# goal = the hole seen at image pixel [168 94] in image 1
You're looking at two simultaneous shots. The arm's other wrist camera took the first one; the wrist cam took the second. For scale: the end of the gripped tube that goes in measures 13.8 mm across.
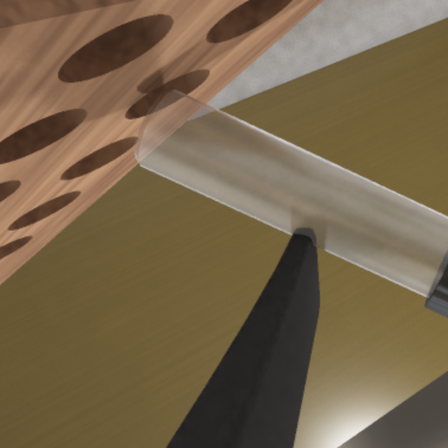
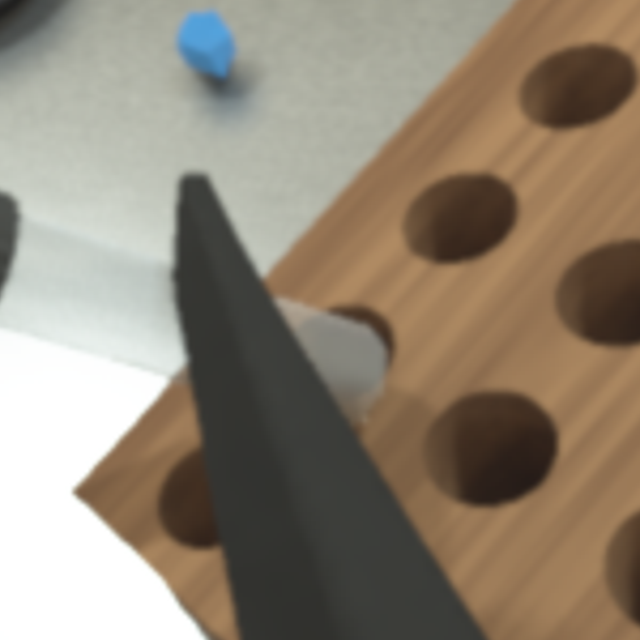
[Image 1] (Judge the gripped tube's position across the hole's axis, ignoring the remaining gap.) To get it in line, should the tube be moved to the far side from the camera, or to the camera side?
To the far side from the camera, 8 mm.
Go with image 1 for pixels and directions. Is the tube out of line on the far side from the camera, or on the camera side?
On the camera side, 8 mm.
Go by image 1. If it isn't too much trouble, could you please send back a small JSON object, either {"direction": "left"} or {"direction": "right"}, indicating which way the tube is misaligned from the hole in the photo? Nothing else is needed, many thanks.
{"direction": "left"}
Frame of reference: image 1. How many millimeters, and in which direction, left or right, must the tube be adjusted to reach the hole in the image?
5 mm, right
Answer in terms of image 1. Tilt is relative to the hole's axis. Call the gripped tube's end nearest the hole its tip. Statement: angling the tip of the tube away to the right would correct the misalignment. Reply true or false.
true
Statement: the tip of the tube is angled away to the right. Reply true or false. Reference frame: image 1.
false
